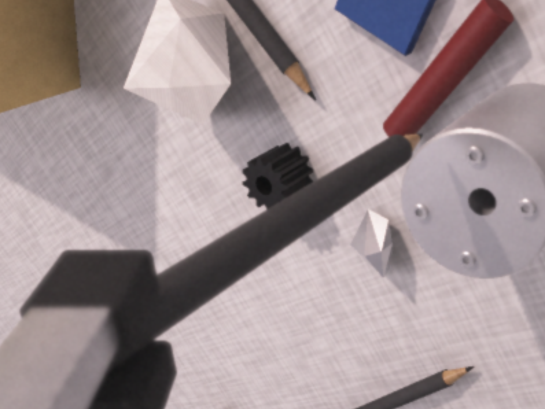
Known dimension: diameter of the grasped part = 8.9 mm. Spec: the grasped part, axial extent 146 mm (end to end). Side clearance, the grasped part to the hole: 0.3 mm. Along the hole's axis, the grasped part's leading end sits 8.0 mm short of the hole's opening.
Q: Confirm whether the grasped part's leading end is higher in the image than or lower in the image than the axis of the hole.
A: Higher
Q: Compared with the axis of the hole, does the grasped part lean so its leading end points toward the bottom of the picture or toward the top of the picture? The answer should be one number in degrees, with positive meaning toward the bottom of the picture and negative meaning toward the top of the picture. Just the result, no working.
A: 3
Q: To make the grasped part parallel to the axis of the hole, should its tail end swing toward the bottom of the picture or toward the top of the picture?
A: Down
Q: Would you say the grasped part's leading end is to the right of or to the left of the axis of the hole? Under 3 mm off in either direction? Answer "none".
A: Left
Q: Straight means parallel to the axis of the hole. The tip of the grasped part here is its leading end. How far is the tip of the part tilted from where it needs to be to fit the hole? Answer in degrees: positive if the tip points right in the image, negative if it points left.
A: -2°
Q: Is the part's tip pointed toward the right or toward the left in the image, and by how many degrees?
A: Toward the left, 2°
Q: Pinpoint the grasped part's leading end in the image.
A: (421, 134)
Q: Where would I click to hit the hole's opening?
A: (482, 202)
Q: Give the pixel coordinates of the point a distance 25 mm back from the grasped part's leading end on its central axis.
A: (386, 157)
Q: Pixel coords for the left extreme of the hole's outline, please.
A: (468, 198)
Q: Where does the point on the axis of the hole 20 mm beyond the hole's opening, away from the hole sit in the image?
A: (458, 227)
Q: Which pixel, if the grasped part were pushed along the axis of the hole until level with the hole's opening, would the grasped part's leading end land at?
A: (432, 127)
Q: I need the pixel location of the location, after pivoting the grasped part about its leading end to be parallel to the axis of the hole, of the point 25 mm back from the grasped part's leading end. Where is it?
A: (383, 162)
